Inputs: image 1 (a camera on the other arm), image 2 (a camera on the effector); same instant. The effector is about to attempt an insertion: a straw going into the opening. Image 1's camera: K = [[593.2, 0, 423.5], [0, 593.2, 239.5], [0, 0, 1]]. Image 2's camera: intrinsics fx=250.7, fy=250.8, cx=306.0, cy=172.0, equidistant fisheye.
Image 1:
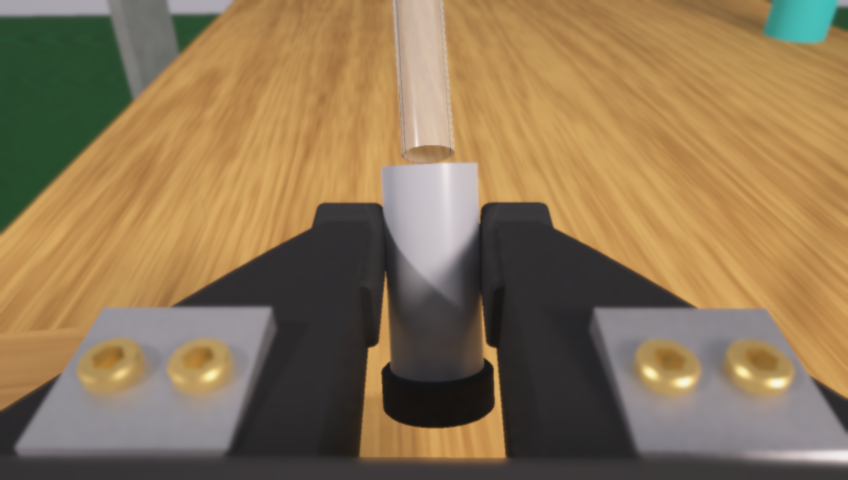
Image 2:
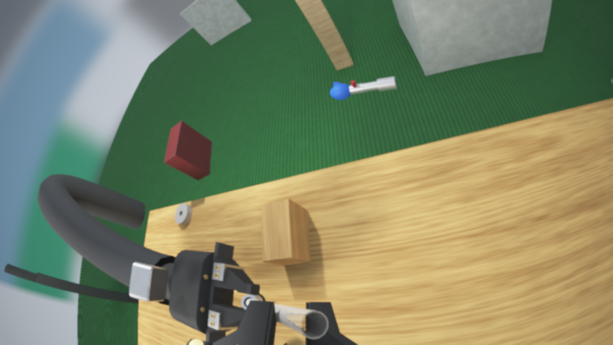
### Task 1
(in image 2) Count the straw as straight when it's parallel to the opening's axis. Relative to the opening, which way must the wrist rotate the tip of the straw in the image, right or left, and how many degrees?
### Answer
Right, 18 degrees
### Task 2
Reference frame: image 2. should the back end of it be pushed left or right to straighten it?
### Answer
left
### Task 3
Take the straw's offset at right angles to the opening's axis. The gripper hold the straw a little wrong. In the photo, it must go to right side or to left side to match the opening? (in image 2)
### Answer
Left side
